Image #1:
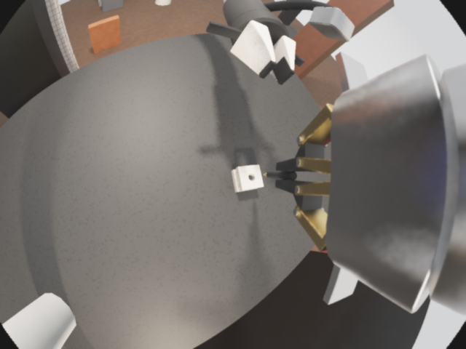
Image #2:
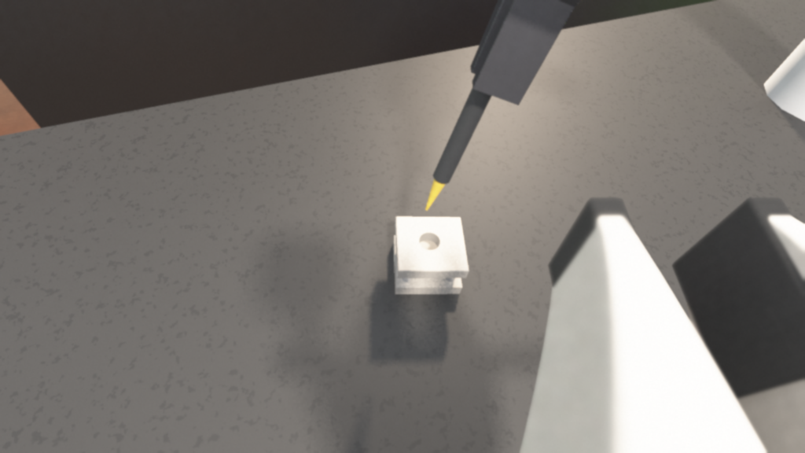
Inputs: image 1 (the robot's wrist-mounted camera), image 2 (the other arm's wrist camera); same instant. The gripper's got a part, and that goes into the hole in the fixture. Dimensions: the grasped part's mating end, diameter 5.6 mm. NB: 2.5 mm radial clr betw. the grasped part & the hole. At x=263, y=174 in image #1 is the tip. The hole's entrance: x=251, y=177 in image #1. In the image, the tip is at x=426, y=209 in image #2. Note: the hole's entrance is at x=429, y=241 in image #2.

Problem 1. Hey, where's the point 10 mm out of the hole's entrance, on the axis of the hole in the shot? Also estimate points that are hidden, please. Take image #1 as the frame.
x=255, y=175

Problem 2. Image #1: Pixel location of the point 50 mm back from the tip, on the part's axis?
x=281, y=175

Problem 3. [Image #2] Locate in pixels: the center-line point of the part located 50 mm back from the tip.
x=473, y=109

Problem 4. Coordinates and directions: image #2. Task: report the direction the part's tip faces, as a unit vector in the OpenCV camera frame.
[-0.32, 0.71, 0.62]

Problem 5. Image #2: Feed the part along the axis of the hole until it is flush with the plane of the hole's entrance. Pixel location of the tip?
x=420, y=238

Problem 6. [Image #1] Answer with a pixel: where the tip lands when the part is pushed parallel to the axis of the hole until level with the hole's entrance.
x=254, y=178

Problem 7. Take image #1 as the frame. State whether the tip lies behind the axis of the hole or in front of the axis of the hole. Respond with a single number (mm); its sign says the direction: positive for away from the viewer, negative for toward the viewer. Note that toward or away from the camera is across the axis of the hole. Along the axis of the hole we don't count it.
3.9

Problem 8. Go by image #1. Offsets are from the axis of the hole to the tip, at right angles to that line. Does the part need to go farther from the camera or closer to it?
Closer to the camera, by 3.9 mm.

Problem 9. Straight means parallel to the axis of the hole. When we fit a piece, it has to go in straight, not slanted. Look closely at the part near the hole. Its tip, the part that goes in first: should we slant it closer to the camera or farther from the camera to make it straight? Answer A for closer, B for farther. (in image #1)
A

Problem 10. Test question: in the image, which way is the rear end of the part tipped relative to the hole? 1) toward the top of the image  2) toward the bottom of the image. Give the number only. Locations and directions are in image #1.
2

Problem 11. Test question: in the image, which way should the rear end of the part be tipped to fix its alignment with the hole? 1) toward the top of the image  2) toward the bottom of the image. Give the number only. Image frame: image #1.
1

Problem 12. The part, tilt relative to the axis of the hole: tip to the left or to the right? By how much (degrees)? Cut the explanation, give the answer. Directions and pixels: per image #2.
Left, 11 deg

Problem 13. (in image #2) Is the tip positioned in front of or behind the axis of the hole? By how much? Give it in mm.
Behind, 0.4 mm
